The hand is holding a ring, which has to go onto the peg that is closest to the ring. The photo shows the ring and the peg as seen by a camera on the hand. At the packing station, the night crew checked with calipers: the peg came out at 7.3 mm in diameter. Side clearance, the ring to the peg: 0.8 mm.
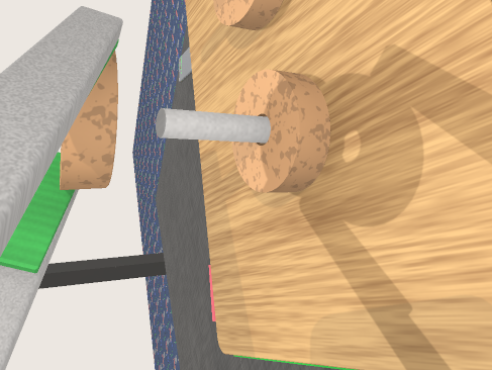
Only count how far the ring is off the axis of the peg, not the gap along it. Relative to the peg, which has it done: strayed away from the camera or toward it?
away
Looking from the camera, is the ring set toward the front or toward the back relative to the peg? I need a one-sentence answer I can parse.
It is set toward the back.
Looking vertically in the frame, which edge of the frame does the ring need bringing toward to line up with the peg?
The bottom edge
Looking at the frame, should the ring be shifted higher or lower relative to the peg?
Lower
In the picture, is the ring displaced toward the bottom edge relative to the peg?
No
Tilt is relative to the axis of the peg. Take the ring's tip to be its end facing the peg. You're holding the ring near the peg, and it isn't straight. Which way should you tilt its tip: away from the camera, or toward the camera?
away
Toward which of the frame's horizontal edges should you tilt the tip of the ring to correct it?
Toward the bottom edge
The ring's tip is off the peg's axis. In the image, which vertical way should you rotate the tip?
Down
